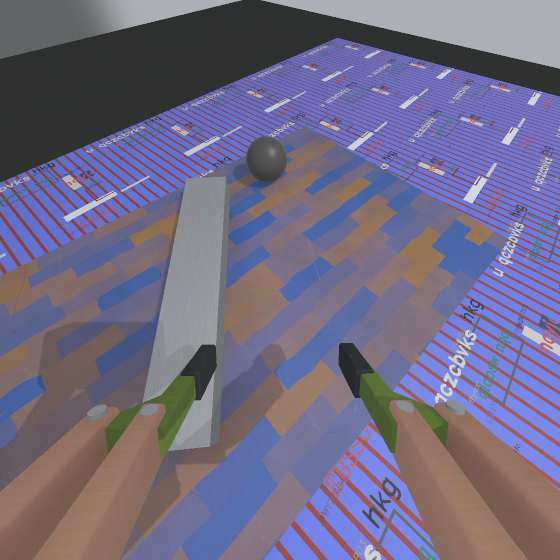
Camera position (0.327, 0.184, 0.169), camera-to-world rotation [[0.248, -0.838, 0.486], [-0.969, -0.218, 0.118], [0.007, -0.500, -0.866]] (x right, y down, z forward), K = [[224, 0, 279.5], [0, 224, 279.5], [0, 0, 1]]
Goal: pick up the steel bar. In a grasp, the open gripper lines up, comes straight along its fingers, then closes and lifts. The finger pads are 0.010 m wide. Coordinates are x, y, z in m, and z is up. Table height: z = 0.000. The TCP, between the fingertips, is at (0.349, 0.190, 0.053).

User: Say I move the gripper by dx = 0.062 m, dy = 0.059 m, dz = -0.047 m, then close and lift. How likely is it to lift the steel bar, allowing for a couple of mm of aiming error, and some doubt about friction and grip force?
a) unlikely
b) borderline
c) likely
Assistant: a

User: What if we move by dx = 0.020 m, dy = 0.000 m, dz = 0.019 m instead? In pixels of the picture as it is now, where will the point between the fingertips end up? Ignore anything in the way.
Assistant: (288, 303)

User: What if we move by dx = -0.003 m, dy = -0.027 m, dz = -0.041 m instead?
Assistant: (317, 383)
